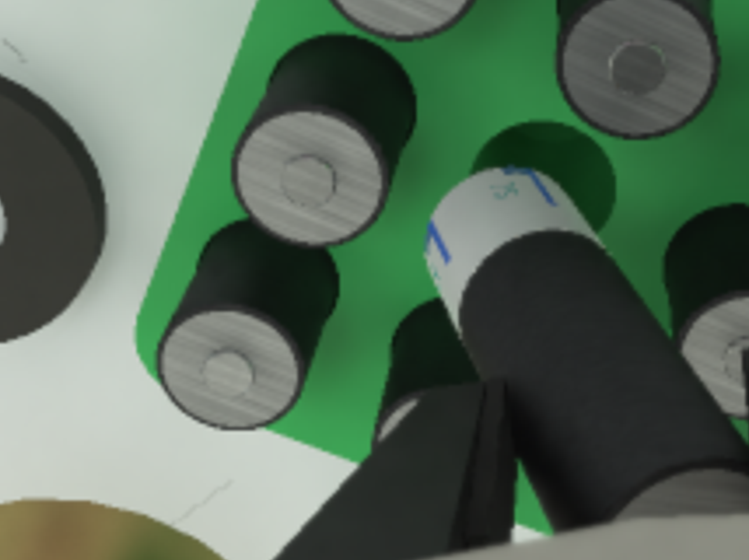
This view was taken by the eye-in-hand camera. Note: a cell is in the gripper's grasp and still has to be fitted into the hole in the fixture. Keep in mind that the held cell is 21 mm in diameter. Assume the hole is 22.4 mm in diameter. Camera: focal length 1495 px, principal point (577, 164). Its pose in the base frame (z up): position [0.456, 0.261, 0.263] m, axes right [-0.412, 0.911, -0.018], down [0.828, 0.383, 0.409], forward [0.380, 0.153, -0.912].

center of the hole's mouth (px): (542, 189)
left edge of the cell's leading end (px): (424, 239)
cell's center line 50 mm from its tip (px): (620, 439)
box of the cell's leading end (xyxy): [424, 166, 575, 307]
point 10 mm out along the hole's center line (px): (539, 218)
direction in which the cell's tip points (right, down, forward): [-0.30, -0.38, 0.88]
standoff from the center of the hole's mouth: 25.4 mm
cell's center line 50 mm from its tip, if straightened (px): (469, 457)
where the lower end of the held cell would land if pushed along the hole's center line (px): (512, 161)

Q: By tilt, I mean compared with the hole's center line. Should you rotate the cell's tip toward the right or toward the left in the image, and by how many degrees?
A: Toward the right, 18°

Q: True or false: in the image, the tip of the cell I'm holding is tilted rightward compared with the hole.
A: False

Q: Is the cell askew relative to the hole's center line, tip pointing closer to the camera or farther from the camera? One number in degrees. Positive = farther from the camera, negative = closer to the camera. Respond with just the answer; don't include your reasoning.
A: 3

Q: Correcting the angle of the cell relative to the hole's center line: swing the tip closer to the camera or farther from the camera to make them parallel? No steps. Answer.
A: closer

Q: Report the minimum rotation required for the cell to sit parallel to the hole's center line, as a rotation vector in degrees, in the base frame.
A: [16, 8, 0]

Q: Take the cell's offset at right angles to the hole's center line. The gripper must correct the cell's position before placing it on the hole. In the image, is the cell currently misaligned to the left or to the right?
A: To the left

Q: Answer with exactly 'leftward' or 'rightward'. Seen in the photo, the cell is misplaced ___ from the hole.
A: leftward

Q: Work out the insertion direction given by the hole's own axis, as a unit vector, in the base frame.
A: [0.00, 0.00, -1.00]

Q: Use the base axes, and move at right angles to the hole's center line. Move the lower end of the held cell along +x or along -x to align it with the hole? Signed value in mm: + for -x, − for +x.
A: -2.3

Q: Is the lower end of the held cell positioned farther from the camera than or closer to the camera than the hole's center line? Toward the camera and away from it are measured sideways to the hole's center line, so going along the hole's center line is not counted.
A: closer

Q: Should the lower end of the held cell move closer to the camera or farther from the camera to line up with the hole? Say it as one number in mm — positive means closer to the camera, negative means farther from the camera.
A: -4.0
